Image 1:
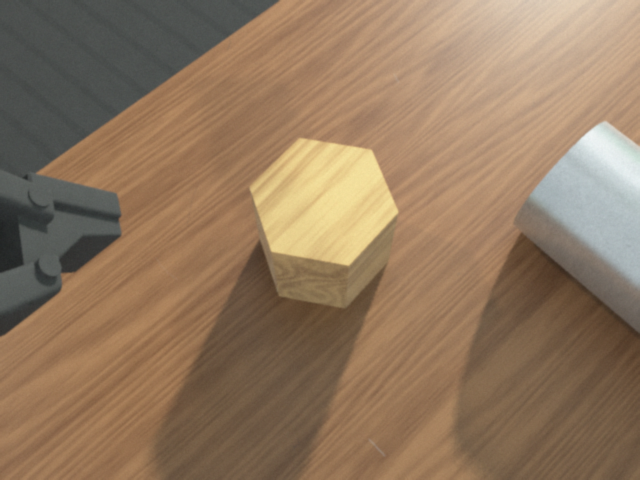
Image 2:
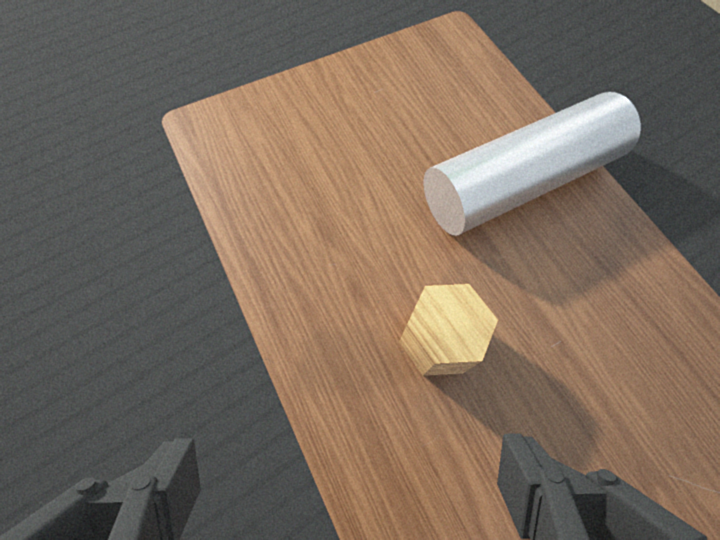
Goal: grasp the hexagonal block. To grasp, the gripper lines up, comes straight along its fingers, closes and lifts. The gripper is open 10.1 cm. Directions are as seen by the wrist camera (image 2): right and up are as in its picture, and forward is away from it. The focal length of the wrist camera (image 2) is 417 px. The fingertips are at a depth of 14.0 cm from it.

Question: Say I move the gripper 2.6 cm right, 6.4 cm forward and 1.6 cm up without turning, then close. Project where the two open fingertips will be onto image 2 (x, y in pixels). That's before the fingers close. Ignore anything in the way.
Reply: (302, 371) and (508, 368)

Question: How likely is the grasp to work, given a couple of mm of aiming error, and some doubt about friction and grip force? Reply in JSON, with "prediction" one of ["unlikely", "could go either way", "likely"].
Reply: {"prediction": "could go either way"}

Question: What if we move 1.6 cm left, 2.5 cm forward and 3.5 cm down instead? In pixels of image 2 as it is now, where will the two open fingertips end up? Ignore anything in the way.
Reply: (181, 524) and (437, 519)

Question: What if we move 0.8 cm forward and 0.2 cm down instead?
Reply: (206, 458) and (492, 454)

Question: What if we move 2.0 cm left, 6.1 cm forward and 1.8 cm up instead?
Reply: (206, 366) and (416, 364)
